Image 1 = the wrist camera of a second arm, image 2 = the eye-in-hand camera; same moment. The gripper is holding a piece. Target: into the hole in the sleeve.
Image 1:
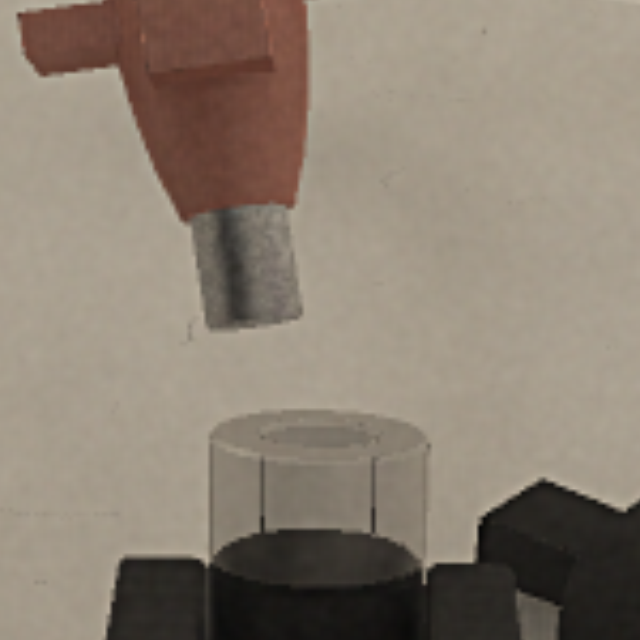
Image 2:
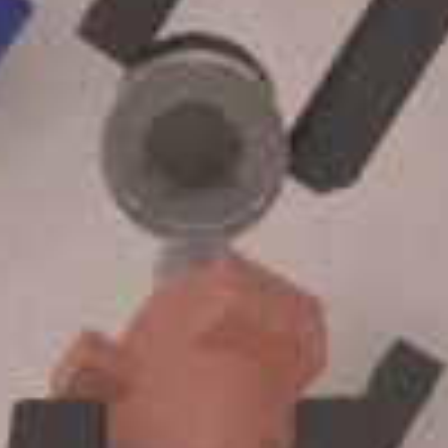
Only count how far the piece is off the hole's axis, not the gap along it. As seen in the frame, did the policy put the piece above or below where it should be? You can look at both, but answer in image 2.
Below
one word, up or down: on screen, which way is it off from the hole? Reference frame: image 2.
down
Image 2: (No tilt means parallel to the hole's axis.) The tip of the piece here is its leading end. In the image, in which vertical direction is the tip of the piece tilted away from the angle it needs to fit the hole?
Up
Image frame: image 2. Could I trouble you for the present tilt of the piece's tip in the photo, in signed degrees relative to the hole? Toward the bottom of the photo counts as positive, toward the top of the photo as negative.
-18°
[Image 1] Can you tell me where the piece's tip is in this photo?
(255, 323)
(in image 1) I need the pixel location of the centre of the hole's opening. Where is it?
(320, 433)
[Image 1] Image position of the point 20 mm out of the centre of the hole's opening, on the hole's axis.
(325, 182)
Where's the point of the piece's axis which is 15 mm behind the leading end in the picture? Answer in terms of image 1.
(227, 143)
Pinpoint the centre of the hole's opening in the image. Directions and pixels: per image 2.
(194, 154)
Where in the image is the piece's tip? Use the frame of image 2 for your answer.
(198, 268)
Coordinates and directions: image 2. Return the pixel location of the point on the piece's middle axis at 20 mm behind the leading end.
(199, 379)
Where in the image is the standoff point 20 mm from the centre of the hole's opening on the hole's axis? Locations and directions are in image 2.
(193, 185)
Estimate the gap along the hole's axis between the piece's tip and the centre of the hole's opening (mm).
7.3
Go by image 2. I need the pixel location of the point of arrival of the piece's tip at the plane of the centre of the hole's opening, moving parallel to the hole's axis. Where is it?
(199, 254)
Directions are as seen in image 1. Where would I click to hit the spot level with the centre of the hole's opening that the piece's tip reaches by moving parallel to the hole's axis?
(254, 409)
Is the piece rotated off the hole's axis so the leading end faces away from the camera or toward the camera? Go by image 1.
toward
